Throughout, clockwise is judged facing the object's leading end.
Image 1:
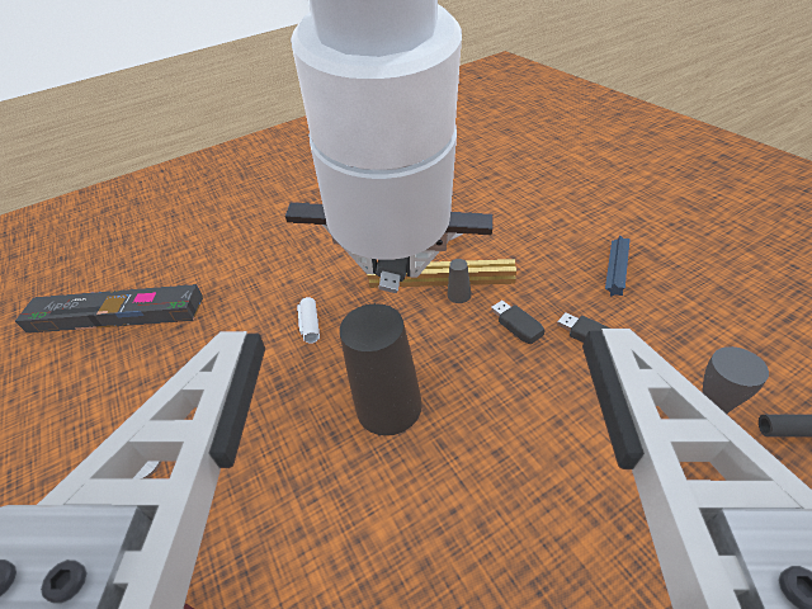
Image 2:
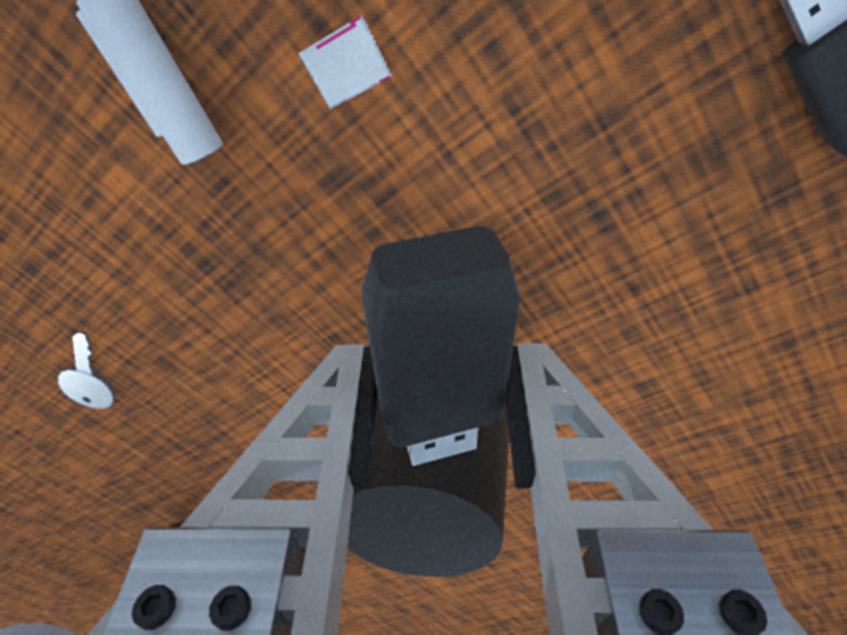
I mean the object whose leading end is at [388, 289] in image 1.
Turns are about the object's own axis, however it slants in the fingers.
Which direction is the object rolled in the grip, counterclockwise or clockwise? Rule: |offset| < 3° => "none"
clockwise
